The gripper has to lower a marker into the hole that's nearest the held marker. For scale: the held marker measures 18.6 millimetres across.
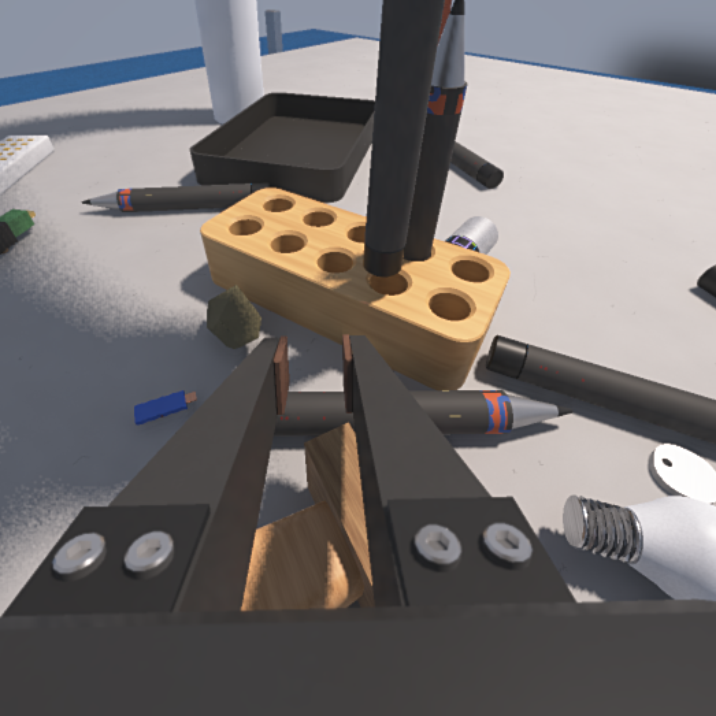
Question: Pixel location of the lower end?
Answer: (382, 266)
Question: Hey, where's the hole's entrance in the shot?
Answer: (389, 279)
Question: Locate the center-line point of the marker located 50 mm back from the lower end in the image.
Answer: (393, 165)
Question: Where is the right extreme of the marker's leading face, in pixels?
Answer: (399, 268)
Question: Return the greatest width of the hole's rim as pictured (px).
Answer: 39 px
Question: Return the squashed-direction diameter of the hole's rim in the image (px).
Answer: 24 px
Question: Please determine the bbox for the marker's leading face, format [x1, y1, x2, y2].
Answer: [364, 255, 399, 277]
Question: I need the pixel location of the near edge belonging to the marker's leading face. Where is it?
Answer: (380, 277)
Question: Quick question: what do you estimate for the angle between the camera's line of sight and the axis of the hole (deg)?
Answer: 51°
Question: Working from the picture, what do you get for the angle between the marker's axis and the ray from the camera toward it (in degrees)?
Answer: 53°
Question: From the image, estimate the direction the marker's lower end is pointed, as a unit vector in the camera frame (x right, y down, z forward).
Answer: [0.00, 0.75, 0.67]
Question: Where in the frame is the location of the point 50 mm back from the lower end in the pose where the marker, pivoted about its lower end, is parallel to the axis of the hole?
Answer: (394, 165)
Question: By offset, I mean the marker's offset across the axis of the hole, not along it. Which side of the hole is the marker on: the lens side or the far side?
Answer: the lens side
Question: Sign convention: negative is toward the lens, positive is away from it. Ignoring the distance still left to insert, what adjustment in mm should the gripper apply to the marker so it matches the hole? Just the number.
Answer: 4.4
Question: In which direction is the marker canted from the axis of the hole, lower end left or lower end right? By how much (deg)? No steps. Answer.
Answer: 0°
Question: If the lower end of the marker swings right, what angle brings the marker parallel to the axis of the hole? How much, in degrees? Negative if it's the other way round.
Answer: 0
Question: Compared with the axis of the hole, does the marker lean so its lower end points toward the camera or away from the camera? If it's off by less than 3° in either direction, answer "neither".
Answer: neither
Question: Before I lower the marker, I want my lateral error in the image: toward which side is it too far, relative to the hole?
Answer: The left.
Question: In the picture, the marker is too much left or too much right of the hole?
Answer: Too much left
